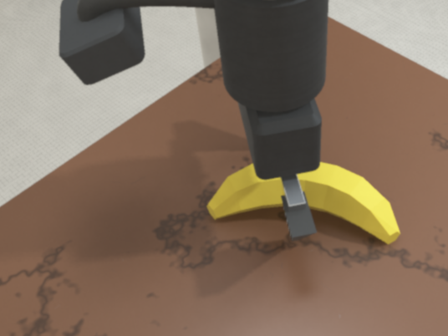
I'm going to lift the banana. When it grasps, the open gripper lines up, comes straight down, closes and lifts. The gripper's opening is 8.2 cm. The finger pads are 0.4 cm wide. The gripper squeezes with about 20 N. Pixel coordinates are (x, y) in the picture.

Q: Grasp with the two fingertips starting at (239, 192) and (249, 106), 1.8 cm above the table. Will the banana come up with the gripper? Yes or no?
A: No
